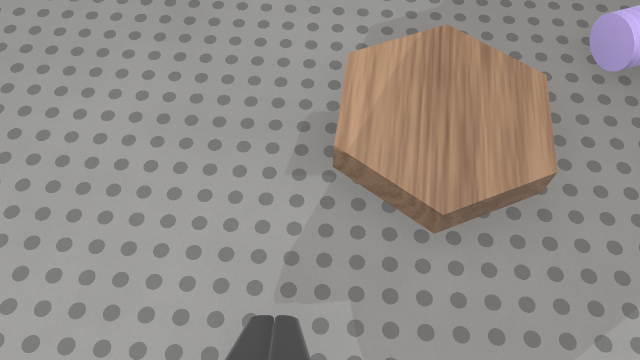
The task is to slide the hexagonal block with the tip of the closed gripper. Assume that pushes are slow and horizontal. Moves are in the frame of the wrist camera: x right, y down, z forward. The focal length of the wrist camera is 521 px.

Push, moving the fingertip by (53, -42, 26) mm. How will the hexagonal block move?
It slides, and turns counterclockwise by about 20° (seen from above).

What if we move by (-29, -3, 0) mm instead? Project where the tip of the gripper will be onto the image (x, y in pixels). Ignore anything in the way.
(158, 311)
